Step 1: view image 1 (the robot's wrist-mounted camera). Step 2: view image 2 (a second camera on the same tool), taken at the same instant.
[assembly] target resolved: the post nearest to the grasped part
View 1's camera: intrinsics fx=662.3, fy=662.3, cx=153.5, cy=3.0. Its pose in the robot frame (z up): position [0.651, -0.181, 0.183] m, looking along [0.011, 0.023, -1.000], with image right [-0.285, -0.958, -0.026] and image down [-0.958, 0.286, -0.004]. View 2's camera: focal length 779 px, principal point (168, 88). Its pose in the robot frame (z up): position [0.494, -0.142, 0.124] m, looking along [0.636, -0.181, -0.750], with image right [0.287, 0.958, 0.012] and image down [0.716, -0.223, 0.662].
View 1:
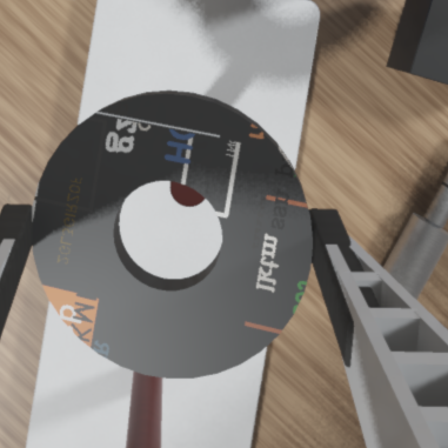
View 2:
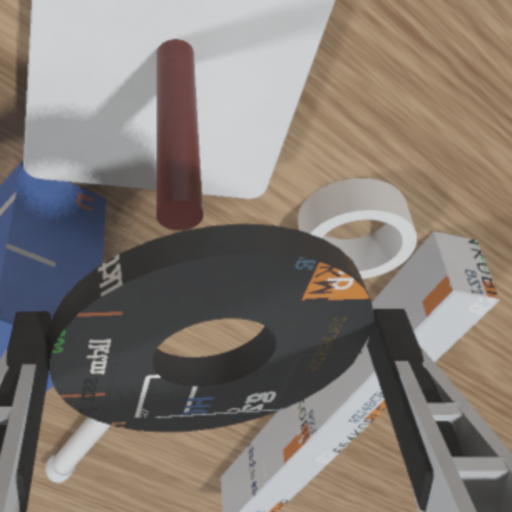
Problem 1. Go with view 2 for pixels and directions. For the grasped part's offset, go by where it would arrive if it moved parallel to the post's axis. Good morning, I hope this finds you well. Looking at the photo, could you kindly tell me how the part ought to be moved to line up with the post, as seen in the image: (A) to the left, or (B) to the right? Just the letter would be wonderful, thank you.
A
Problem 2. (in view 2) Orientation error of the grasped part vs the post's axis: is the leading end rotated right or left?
Left
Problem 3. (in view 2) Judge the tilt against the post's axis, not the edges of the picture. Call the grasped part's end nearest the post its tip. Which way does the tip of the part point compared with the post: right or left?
Left
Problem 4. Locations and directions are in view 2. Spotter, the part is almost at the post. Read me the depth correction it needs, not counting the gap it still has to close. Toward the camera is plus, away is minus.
-0.8 mm
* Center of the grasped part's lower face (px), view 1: (171, 226)
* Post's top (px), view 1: (189, 187)
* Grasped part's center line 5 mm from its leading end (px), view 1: (167, 234)
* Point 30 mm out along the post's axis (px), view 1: (193, 230)
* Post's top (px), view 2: (179, 215)
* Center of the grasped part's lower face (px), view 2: (208, 324)
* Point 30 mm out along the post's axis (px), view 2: (184, 357)
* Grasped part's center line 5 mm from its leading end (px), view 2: (213, 350)
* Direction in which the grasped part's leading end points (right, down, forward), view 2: [-0.14, -0.66, 0.74]
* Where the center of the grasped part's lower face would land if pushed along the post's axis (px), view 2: (202, 212)
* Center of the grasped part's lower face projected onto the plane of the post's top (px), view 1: (170, 191)
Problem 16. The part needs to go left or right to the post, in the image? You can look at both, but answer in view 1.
Right
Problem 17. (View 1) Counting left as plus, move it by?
-4.4 mm
